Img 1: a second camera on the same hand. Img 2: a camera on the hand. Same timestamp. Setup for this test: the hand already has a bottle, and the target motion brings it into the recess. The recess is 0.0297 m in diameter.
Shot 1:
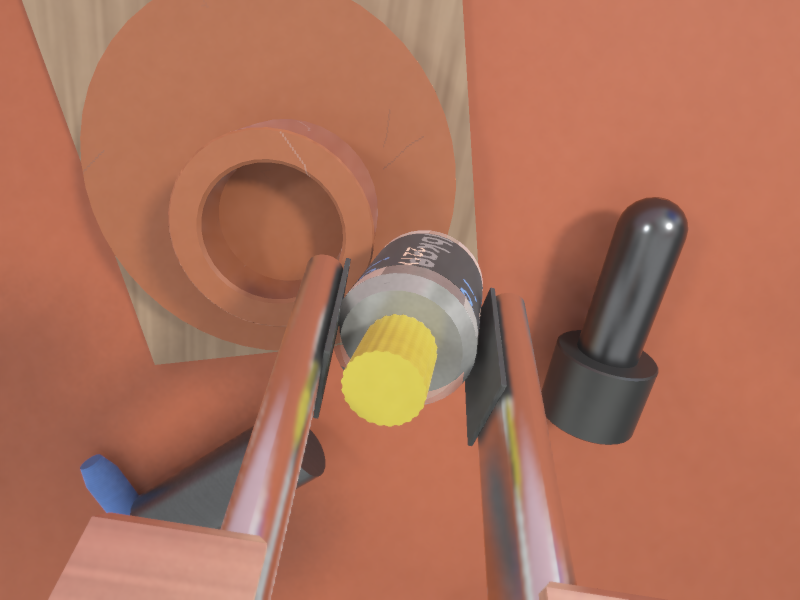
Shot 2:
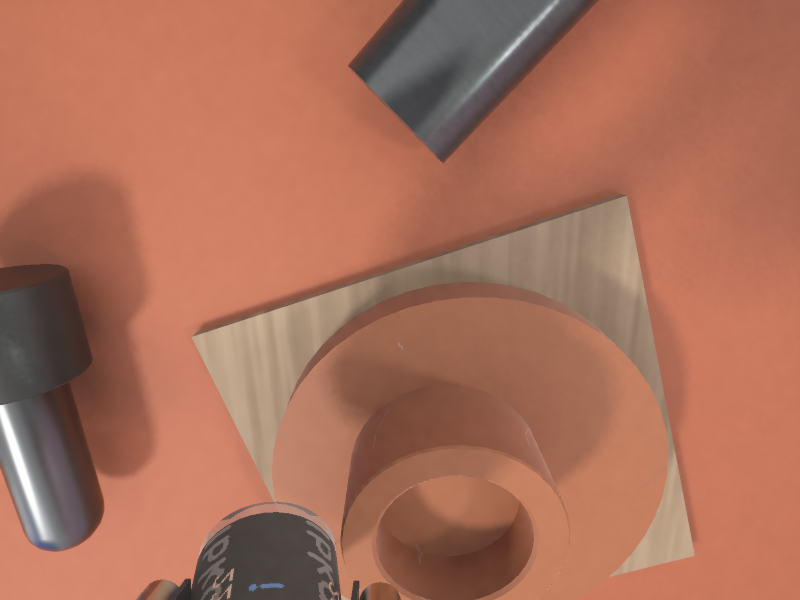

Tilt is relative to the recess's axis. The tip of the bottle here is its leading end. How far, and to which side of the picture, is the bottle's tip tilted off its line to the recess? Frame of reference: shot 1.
11° to the right
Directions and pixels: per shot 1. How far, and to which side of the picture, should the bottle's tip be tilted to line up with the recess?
11° to the left
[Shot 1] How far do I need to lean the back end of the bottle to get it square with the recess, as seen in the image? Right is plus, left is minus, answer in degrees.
11°
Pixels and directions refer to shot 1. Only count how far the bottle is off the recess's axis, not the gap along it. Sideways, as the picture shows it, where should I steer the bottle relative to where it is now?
Further left
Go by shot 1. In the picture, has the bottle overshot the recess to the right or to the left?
It has overshot to the right.
